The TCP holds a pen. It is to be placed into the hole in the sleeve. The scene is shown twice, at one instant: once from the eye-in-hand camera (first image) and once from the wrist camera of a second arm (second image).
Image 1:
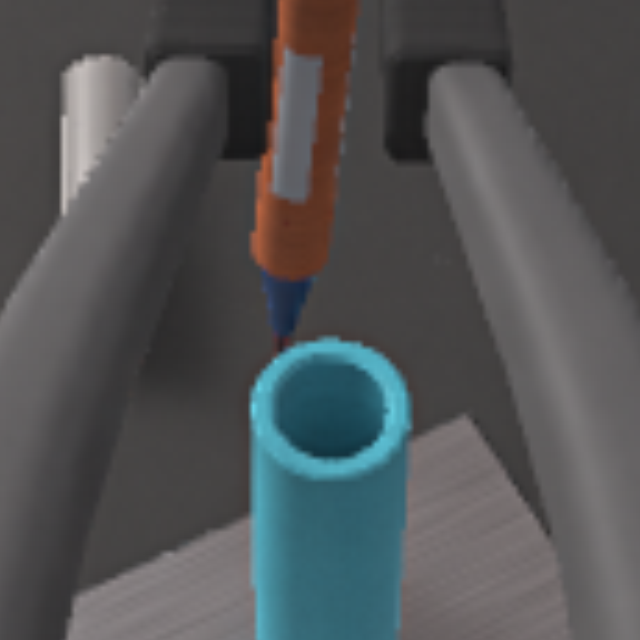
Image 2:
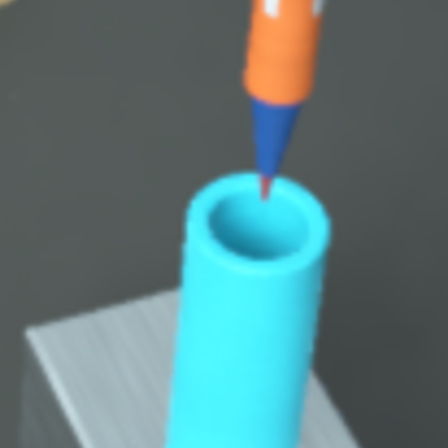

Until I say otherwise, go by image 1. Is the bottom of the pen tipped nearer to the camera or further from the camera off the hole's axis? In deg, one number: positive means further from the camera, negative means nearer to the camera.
0
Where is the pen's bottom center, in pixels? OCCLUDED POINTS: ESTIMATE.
(280, 354)
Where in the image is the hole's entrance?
(331, 405)
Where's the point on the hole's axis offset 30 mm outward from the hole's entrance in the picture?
(335, 207)
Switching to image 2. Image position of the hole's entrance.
(259, 221)
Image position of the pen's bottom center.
(264, 199)
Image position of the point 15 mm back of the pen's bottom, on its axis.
(277, 91)
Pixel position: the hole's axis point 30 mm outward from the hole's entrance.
(283, 17)
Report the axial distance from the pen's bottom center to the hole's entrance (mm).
8.3
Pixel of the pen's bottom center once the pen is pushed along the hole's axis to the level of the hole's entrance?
(257, 253)
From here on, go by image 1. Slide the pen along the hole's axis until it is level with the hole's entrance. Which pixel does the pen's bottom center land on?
(280, 405)
